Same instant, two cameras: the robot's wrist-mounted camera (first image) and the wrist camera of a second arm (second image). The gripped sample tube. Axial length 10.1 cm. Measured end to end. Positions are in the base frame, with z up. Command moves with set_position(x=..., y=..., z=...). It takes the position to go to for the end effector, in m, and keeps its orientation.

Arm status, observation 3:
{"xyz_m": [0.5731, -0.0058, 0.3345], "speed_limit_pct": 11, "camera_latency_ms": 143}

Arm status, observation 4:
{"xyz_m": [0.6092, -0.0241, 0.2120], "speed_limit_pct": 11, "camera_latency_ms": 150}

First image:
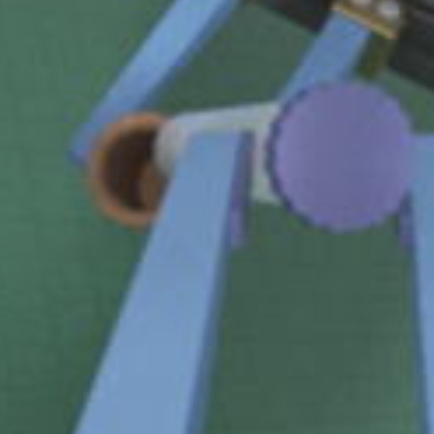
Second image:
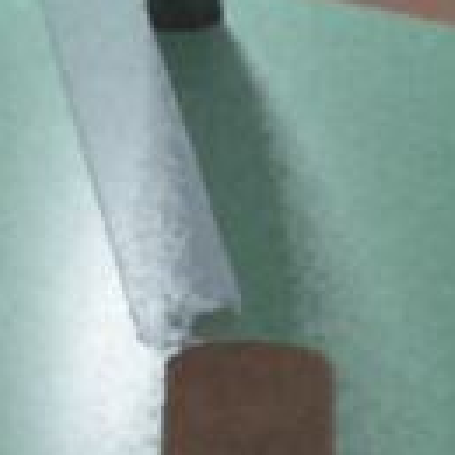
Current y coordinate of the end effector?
-0.0241
